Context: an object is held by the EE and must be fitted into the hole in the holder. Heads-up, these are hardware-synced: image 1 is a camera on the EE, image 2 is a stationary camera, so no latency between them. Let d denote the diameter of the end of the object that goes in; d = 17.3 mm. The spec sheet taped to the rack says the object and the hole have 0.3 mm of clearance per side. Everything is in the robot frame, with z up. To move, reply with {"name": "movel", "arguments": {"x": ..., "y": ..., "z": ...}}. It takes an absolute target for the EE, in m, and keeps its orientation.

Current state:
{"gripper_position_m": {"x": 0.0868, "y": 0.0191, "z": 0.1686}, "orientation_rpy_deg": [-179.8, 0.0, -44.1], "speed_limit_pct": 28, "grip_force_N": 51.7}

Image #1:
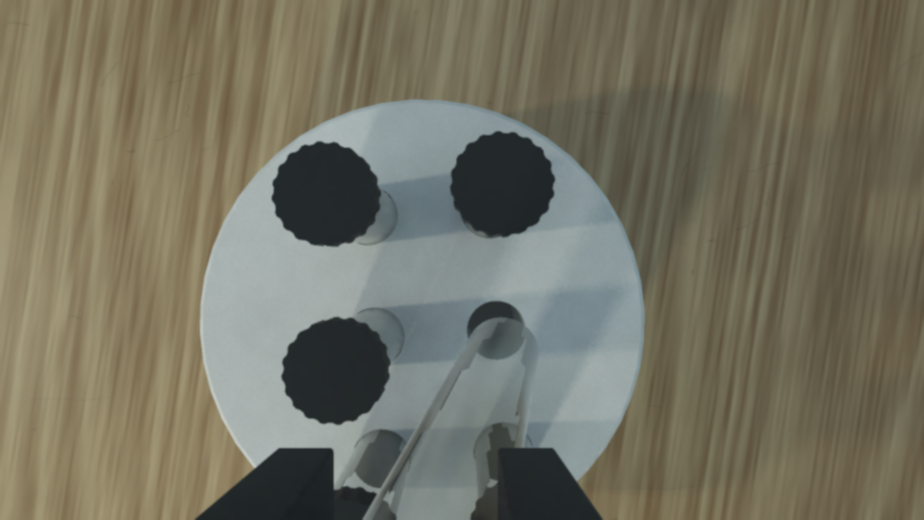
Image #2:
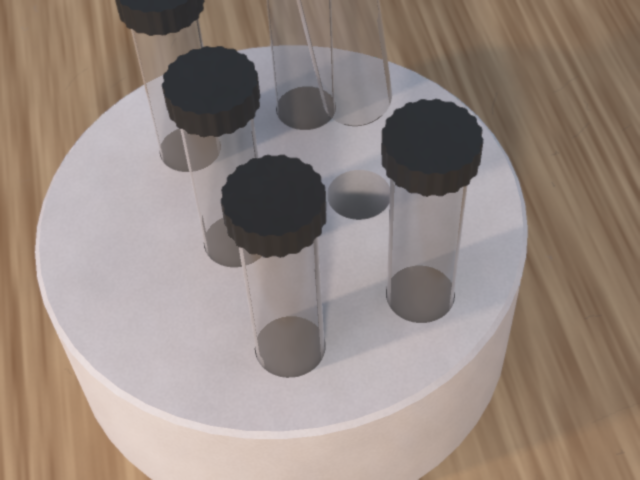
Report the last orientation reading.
[-179.8, 0.0, -44.1]
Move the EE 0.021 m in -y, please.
{"name": "movel", "arguments": {"x": 0.0868, "y": -0.0019, "z": 0.1686}}
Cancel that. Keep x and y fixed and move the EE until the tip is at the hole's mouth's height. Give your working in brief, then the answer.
Now at {"x": 0.0868, "y": 0.0191, "z": 0.1686}
Move by {"x": 0.0000, "y": 0.0000, "z": -0.0391}
x: 0.0868 + 0.0000 = 0.0868
y: 0.0191 + 0.0000 = 0.0191
z: 0.1686 - 0.0391 = 0.1295
Answer: {"name": "movel", "arguments": {"x": 0.0868, "y": 0.0191, "z": 0.1295}}
